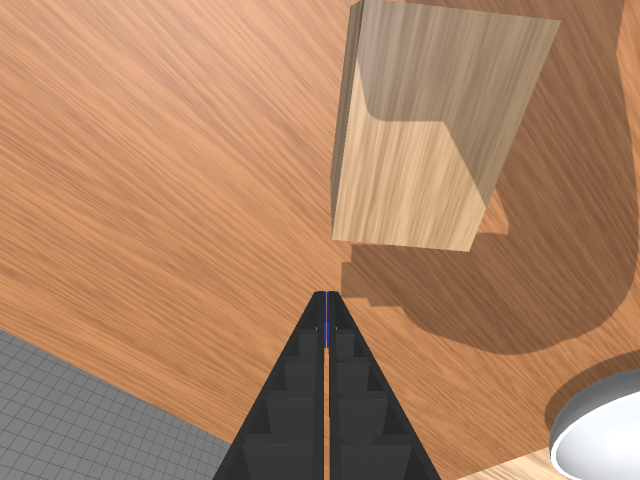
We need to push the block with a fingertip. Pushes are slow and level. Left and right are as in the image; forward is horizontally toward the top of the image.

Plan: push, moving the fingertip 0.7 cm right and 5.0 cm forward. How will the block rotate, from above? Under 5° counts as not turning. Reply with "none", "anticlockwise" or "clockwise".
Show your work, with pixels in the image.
The push goes from [326, 303] to [351, 183].
In the image, it goes mostly up.
The center of mass is at [407, 124]. Projected to the push's height, it's at [418, 138].
The push's line passes left of the center of mass.
Pushing up, left of the center of mass, turns it clockwise.
Answer: clockwise
